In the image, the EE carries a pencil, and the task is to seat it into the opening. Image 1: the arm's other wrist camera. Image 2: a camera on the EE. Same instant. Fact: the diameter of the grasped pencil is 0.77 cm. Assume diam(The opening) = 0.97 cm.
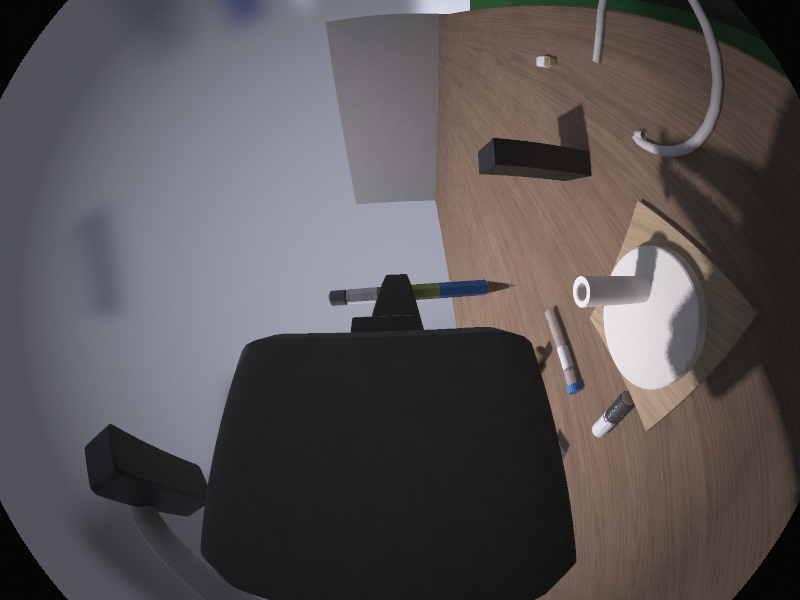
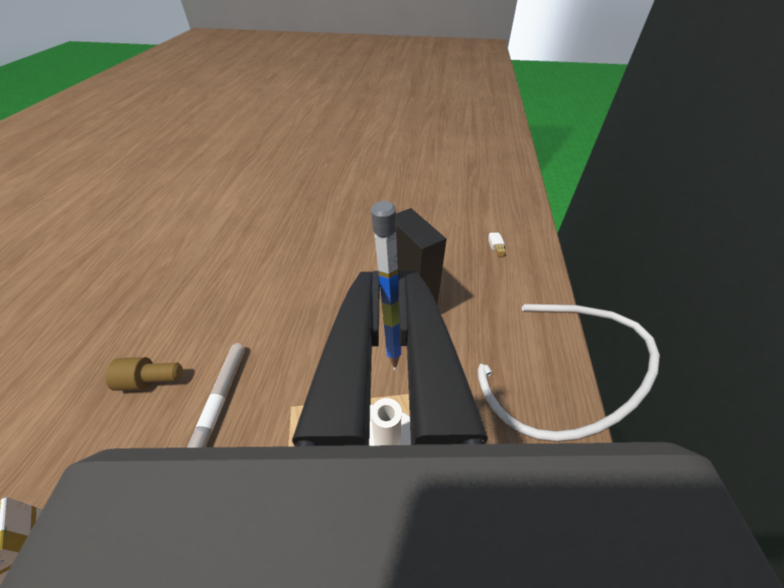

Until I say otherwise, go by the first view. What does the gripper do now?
Tilt the pencil's tail end 2 degrees nearer to the camera, pivoting on its leading end. Move the pencil 4.6 mm toward the bottom of the picture and 2.0 mm further from the camera. Then slide it straight in.
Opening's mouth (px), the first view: [581, 291]
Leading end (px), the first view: [514, 285]
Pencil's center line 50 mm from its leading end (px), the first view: [415, 292]
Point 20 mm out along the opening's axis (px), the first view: [551, 293]
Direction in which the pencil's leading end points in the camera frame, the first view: [1.00, -0.07, -0.06]
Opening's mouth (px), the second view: [386, 412]
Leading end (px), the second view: [395, 369]
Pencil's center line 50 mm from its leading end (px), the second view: [390, 300]
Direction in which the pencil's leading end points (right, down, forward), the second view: [0.04, 0.68, 0.73]
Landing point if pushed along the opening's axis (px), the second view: [394, 409]
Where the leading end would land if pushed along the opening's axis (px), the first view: [582, 283]

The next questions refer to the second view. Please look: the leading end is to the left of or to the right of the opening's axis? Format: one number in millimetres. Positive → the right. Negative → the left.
4.6
